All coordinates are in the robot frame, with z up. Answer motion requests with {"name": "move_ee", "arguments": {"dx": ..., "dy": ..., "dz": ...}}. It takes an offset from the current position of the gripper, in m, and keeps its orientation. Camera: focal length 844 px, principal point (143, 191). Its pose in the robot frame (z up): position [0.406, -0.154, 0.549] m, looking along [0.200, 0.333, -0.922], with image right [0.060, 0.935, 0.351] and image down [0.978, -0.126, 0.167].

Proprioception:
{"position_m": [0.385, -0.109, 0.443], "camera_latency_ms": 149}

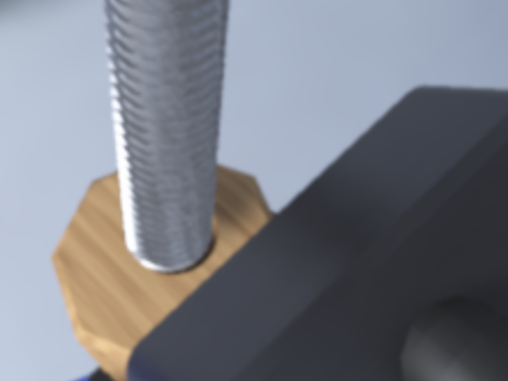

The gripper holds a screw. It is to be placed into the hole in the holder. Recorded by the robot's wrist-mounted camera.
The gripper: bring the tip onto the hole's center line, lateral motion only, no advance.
{"name": "move_ee", "arguments": {"dx": -0.003, "dy": 0.001, "dz": -0.002}}
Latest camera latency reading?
149 ms
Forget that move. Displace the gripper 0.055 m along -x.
{"name": "move_ee", "arguments": {"dx": -0.055, "dy": 0.000, "dz": 0.000}}
